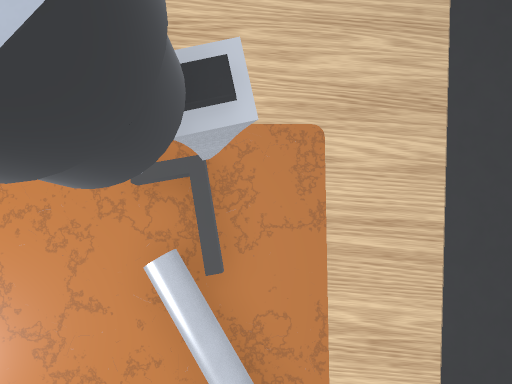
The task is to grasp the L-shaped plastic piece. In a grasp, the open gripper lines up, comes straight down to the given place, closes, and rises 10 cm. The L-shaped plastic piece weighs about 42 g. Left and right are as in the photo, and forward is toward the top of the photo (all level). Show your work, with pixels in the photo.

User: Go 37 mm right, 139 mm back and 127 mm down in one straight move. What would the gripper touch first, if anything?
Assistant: Path of the gripper's tip: (172, 163) to (241, 342)
Height above the table: 136 mm to 9 mm
After 161 mm, a finger hits the solid steel rod at (208, 331).
Answer: The solid steel rod
